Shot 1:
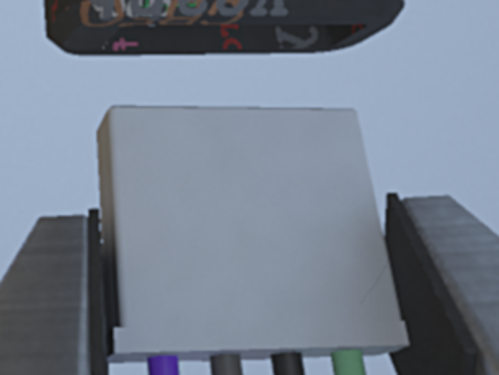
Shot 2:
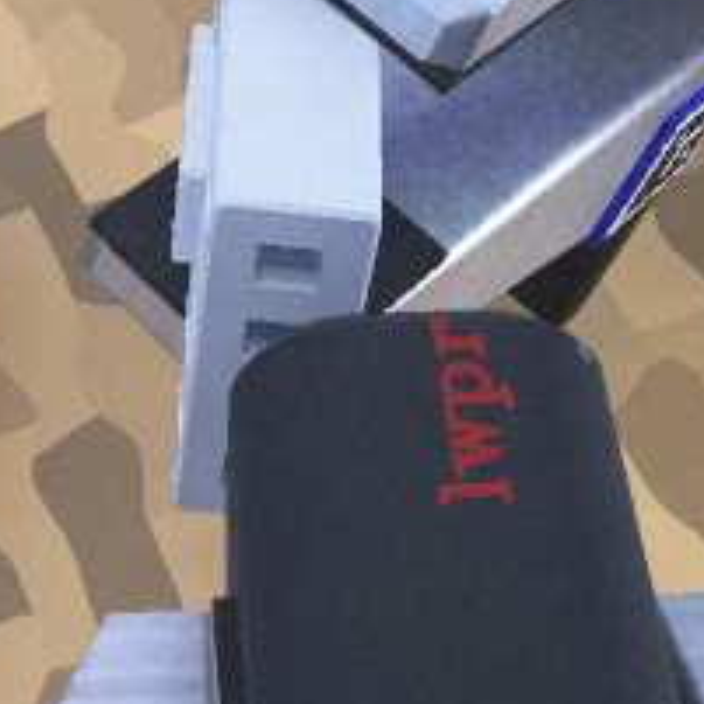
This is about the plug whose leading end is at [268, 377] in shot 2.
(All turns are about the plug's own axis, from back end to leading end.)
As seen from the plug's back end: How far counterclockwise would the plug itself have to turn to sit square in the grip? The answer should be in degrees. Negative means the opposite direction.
11
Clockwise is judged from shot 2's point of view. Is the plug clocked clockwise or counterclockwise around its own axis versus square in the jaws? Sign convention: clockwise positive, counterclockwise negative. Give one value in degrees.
-11
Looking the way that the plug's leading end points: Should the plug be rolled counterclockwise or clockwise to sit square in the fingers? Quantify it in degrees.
11° counterclockwise
